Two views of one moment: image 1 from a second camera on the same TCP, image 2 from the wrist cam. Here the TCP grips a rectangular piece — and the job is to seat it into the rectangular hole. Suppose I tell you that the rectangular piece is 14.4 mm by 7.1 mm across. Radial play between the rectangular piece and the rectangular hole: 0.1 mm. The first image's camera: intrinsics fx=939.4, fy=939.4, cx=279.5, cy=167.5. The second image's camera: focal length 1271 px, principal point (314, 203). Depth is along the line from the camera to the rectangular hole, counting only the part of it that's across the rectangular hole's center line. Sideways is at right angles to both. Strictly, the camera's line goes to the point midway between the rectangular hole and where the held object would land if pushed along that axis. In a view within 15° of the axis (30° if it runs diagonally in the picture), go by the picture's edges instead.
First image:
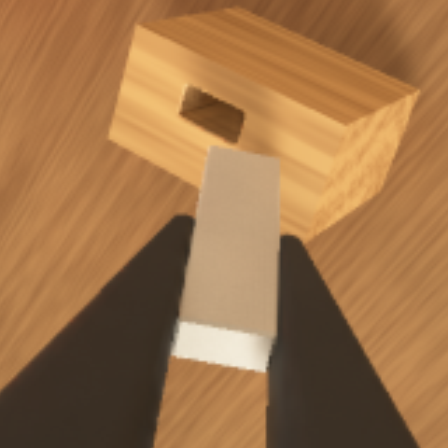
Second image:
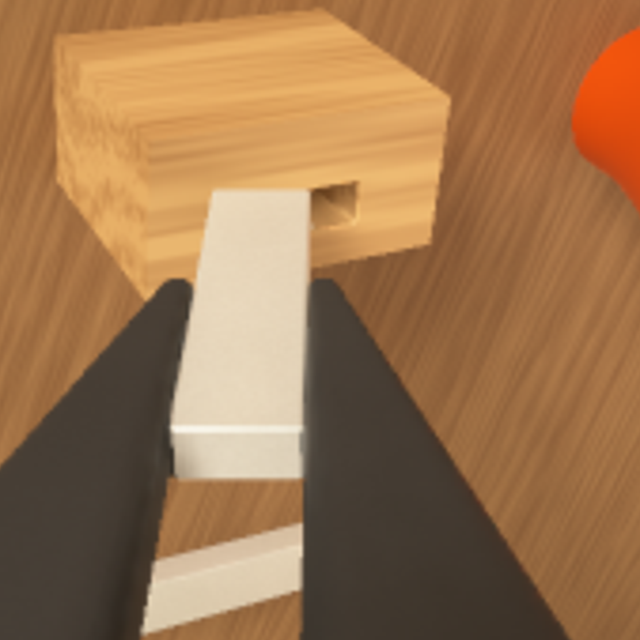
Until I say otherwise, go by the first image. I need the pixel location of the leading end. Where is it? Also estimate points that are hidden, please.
(242, 166)
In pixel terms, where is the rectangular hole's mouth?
(210, 114)
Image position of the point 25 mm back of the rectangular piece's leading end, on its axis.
(235, 229)
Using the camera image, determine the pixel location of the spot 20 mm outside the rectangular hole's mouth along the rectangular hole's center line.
(154, 134)
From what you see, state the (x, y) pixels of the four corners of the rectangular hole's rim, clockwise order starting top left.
(186, 83), (245, 113), (235, 145), (177, 115)
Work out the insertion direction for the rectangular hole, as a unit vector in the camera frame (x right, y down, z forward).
[0.46, -0.23, 0.86]
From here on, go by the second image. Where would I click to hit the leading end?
(262, 210)
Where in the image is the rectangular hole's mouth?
(317, 210)
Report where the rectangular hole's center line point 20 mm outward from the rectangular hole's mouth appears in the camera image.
(383, 273)
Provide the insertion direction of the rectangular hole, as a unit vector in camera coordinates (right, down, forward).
[-0.47, -0.45, 0.76]
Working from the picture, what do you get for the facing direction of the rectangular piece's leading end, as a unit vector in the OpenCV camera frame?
[0.01, -0.44, 0.90]
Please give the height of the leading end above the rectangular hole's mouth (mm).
5
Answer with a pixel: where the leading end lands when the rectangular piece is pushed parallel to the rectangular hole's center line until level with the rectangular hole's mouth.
(247, 195)
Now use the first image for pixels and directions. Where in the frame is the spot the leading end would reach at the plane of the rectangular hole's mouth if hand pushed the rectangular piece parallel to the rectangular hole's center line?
(254, 160)
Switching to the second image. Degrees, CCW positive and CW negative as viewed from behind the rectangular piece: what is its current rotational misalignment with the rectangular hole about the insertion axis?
4°
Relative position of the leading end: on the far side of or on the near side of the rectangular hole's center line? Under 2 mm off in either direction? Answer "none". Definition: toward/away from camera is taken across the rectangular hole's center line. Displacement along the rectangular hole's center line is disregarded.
near side
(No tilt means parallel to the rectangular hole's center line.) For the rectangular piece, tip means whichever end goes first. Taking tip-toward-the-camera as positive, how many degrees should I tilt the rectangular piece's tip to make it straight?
22 degrees
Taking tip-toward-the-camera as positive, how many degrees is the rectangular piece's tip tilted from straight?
-22 degrees
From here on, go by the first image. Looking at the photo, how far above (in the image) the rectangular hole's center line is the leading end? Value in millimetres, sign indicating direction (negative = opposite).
-12
